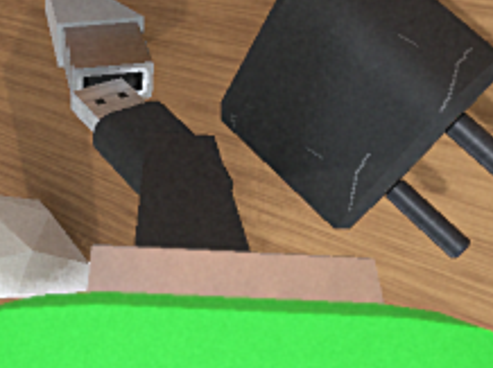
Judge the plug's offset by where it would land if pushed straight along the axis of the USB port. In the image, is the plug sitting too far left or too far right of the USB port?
Left
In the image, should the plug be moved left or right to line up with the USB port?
Right
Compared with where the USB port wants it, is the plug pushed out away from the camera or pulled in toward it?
Pulled in
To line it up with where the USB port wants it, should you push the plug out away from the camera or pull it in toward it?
Push out
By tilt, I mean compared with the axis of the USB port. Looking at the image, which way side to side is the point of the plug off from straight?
Left
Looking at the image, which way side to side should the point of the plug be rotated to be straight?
Right
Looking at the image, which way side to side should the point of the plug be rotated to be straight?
Right
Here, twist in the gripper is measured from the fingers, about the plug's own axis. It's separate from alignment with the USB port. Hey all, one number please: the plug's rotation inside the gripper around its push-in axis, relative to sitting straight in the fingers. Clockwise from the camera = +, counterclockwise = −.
5°
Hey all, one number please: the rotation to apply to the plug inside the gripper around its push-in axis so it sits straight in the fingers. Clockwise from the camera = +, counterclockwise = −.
-5°
